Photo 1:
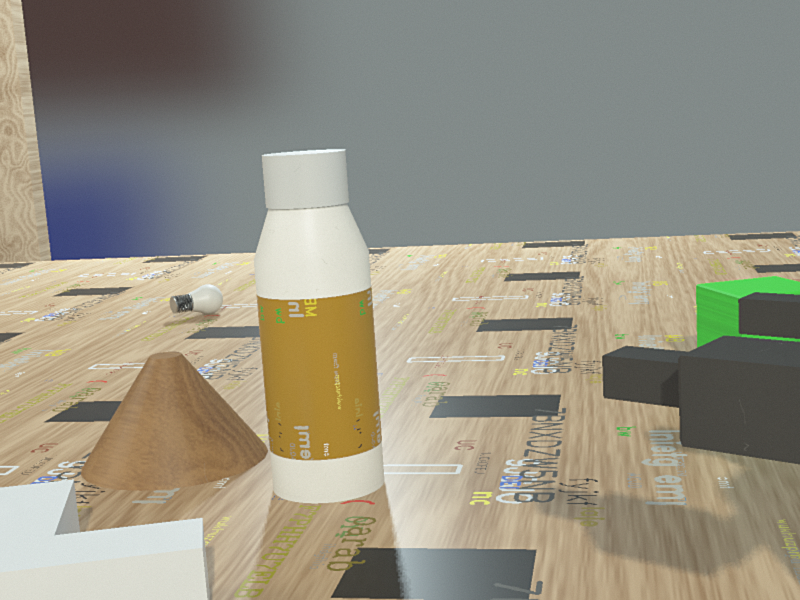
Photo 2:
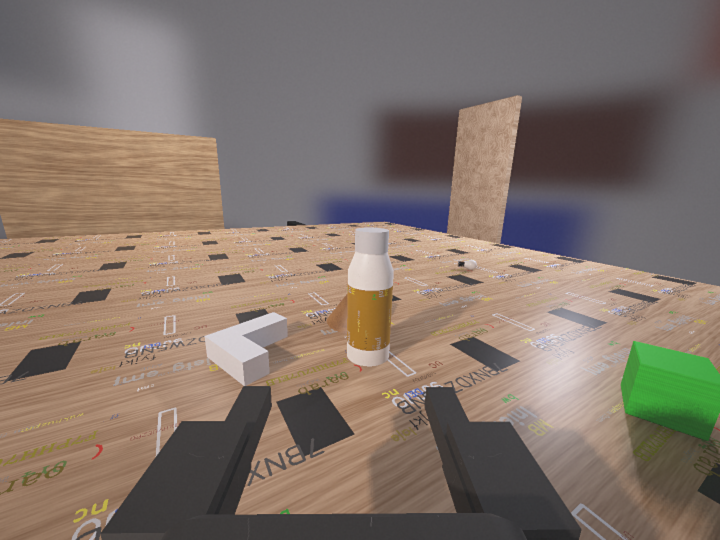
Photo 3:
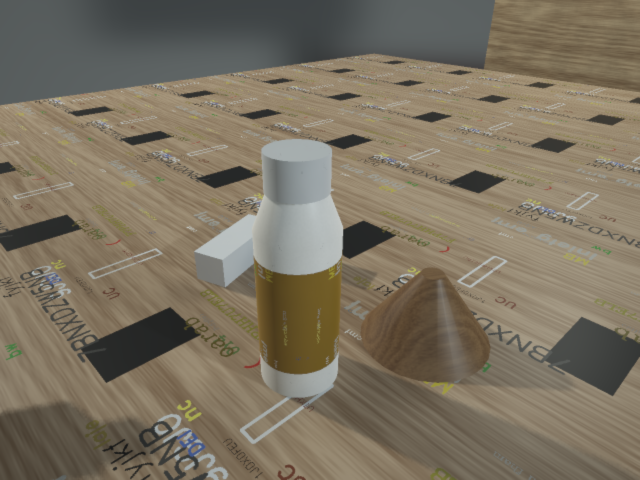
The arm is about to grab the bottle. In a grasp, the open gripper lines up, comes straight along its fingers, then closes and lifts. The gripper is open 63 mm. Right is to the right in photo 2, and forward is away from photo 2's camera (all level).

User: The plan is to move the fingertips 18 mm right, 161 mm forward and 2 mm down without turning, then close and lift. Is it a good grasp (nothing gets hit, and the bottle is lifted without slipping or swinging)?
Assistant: Yes

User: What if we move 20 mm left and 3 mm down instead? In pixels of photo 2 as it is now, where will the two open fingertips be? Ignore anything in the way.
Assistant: (223, 401) and (376, 402)

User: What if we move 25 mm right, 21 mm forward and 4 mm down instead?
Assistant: (335, 374) and (465, 375)

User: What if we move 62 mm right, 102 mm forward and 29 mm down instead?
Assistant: (393, 340) and (475, 341)

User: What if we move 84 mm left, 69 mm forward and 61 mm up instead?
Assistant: (152, 221) and (264, 224)
